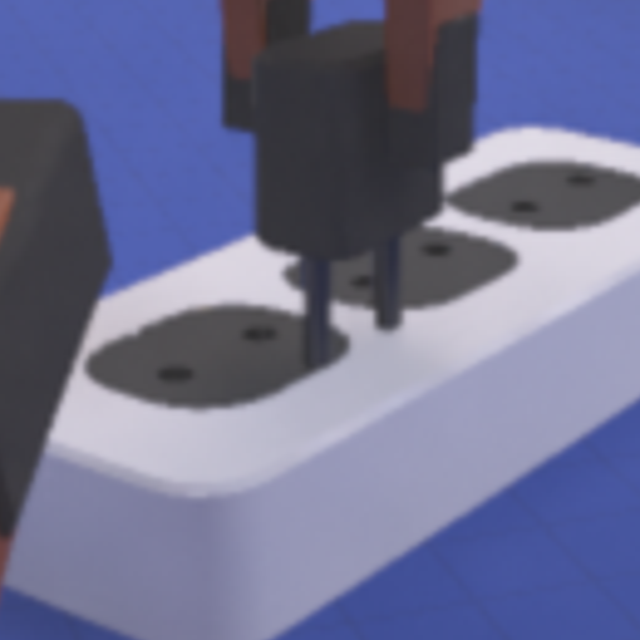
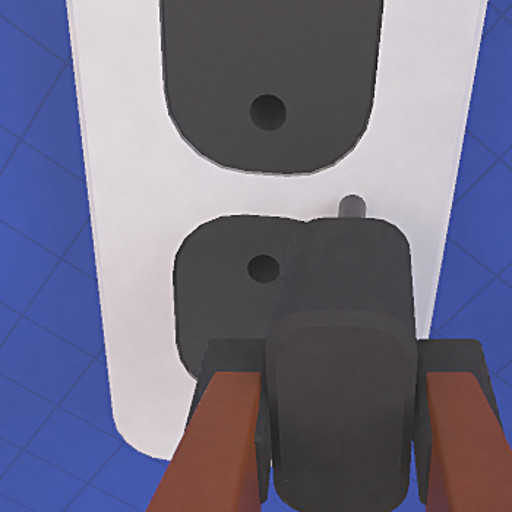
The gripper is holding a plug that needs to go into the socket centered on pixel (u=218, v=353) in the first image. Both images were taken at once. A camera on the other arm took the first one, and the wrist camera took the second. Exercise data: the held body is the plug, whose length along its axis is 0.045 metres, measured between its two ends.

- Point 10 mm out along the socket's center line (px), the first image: (216, 288)
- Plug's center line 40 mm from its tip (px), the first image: (351, 74)
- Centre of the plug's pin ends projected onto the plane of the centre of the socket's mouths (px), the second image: (352, 257)
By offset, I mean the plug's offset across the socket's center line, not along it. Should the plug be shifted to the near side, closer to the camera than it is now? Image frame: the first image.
Yes
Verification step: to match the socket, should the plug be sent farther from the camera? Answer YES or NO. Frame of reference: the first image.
NO
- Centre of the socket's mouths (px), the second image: (262, 316)
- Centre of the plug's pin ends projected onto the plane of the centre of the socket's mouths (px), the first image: (354, 350)
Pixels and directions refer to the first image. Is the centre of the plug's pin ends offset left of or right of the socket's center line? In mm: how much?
Right, 19.6 mm
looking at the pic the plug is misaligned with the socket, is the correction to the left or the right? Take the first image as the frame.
to the left
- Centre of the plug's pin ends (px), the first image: (354, 346)
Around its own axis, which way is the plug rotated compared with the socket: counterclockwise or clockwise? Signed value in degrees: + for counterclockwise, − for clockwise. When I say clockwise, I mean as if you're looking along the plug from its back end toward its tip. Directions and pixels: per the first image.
+5
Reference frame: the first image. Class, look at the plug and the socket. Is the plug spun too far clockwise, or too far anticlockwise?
anticlockwise
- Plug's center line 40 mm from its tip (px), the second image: (342, 403)
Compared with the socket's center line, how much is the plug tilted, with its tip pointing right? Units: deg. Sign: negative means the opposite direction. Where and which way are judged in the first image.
+1
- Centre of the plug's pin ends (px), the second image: (352, 259)
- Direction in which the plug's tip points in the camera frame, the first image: [-0.03, 0.97, 0.24]
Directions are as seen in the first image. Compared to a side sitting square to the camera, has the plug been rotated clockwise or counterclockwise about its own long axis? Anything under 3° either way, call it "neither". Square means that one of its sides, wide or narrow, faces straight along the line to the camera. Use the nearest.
Clockwise
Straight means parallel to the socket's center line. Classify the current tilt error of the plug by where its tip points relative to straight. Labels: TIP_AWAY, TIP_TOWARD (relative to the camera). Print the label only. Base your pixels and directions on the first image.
TIP_TOWARD
